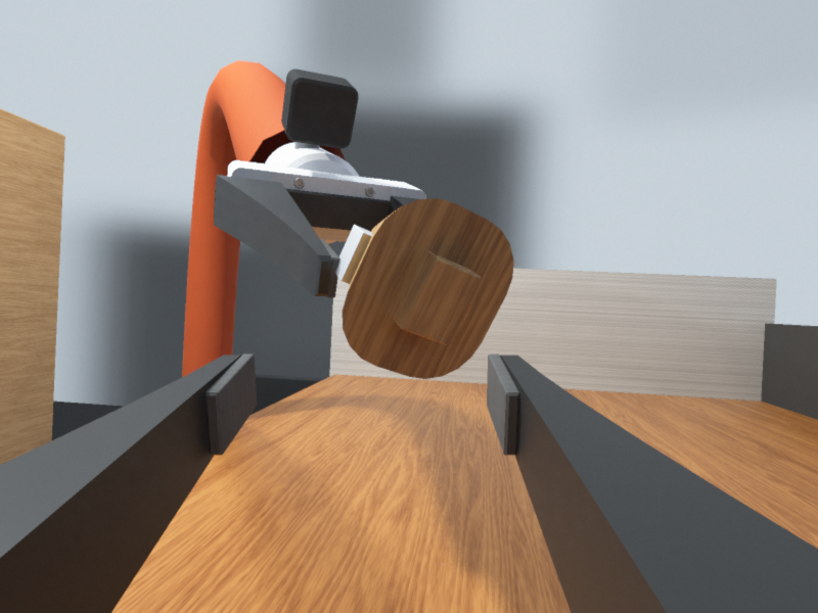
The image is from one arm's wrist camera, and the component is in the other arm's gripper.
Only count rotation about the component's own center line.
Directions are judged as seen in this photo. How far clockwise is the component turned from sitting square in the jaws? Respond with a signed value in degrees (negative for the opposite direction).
+17
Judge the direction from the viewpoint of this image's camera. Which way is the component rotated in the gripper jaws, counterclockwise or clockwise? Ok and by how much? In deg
17° clockwise
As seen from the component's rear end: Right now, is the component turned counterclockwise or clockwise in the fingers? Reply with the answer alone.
counterclockwise
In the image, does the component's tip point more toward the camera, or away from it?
toward
